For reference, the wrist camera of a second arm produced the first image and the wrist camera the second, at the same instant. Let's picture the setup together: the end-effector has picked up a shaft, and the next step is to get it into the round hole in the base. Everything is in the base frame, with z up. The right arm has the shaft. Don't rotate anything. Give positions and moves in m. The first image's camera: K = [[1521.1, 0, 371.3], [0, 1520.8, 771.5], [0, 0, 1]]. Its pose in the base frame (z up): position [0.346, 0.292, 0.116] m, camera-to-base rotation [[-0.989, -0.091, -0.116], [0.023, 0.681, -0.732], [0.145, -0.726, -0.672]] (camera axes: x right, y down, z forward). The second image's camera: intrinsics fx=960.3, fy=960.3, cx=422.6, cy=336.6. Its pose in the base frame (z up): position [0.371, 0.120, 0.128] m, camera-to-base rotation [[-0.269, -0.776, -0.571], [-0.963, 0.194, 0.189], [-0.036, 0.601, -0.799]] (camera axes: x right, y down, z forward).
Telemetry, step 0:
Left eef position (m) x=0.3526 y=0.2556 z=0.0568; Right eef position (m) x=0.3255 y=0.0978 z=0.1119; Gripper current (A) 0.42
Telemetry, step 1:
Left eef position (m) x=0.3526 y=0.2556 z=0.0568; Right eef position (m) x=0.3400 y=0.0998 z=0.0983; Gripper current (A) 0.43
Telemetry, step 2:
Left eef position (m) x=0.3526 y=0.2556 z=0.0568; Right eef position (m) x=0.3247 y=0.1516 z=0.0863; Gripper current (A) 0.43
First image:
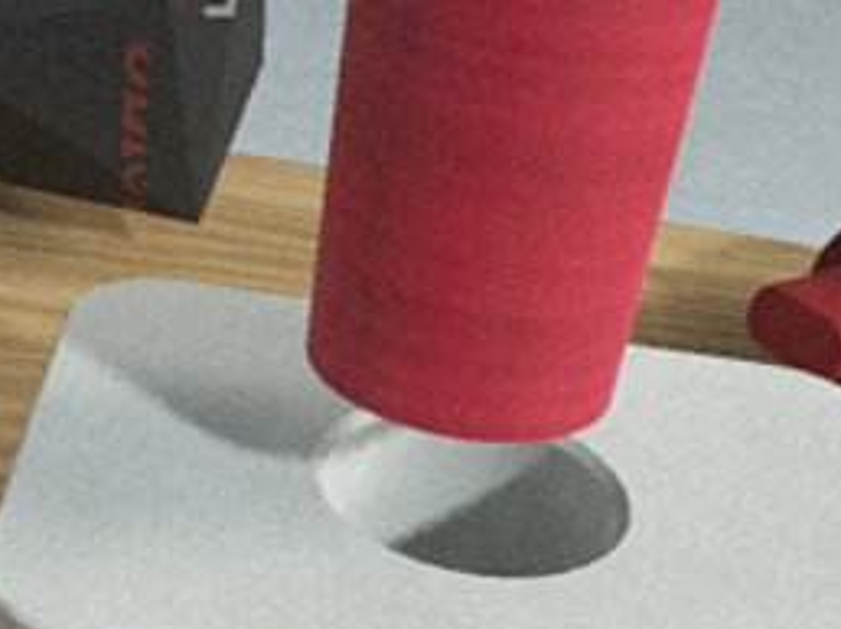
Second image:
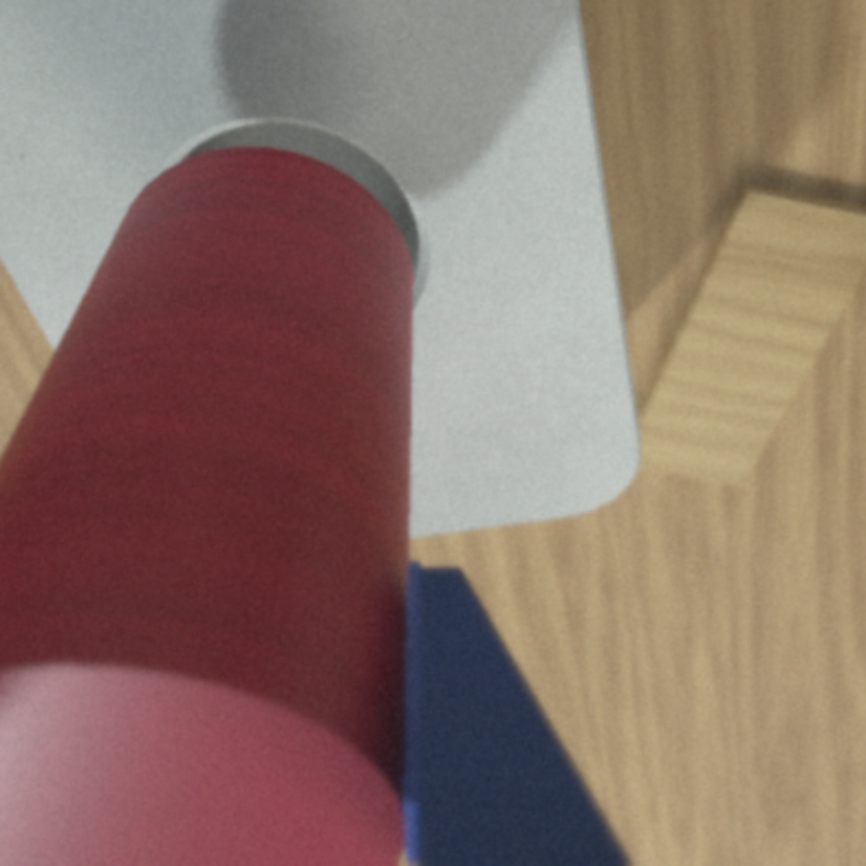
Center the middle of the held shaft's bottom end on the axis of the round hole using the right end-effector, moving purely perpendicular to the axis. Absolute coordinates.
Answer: x=0.3210 y=0.1527 z=0.0863
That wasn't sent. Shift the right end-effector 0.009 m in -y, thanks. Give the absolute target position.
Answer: x=0.3247 y=0.1426 z=0.0863
